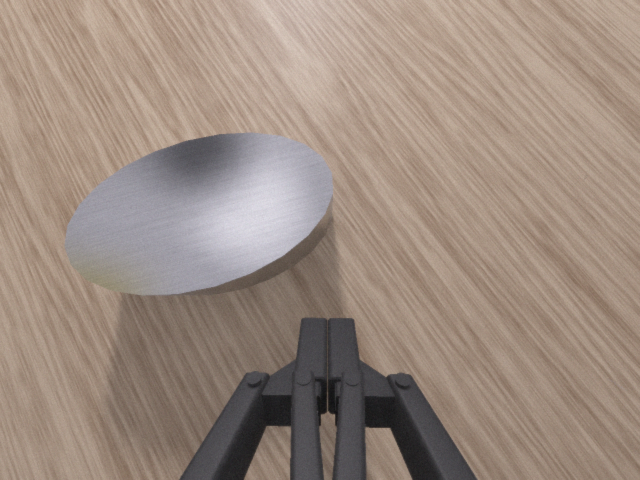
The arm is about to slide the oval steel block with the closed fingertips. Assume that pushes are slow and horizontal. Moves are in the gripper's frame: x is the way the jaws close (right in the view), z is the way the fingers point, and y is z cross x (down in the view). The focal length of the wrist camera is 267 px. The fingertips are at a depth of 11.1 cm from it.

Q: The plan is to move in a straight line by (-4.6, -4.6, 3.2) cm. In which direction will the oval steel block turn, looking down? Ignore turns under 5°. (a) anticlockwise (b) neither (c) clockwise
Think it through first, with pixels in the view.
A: The push goes from (327, 333) to (228, 206).
In the view, it goes mostly up.
The center of mass is at (217, 221). Projected to the push's height, it's at (214, 218).
The push's line passes right of the center of mass.
Pushing up, right of the center of mass, turns it counterclockwise.
Answer: a

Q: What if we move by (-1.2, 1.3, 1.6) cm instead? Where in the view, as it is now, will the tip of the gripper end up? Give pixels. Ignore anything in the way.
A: (302, 330)

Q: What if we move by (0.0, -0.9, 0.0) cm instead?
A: (327, 316)

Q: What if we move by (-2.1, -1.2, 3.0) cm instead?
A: (286, 271)

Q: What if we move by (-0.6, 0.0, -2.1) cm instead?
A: (311, 377)

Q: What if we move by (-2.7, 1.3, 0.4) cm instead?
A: (268, 349)
